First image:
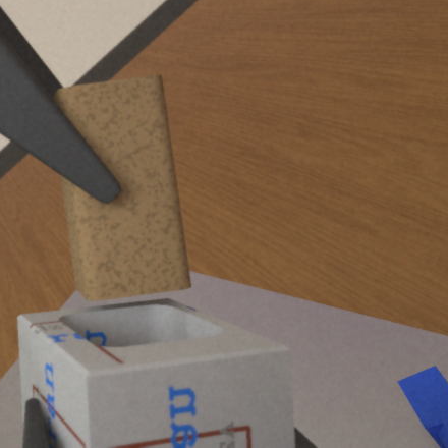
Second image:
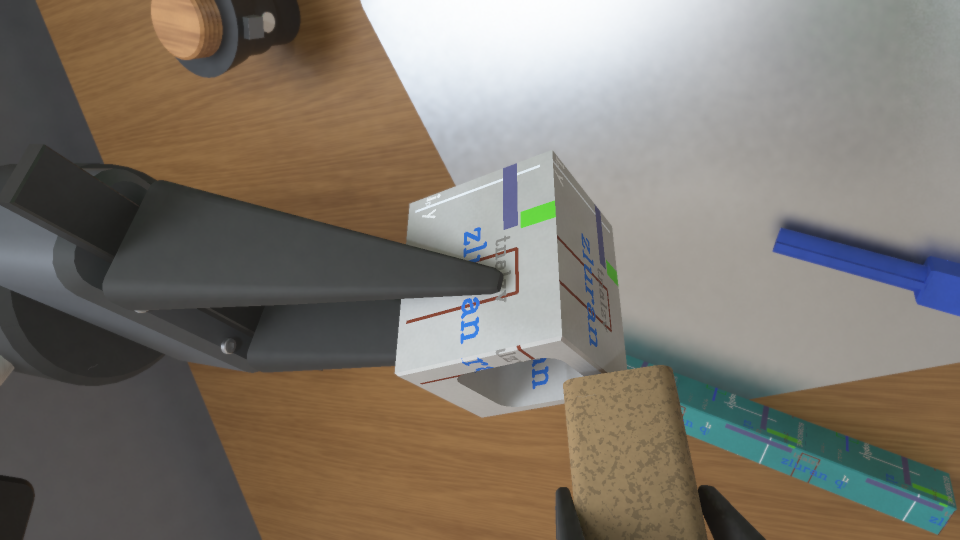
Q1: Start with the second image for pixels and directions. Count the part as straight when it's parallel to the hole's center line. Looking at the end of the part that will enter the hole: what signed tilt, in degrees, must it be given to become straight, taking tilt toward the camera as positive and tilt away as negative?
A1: 5°
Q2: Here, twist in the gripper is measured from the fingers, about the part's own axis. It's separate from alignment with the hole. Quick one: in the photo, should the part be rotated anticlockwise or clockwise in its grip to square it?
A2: It should be rotated clockwise in its grip.
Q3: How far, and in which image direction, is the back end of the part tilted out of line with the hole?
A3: 2° to the right
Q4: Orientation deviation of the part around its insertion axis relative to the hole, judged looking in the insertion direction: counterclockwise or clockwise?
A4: clockwise
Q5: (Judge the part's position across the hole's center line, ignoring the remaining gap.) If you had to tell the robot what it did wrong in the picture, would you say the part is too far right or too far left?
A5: I'd say it's too far right.
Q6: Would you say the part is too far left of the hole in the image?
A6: No
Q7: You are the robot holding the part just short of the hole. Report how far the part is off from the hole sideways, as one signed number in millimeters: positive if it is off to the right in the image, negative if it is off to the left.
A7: +20 mm
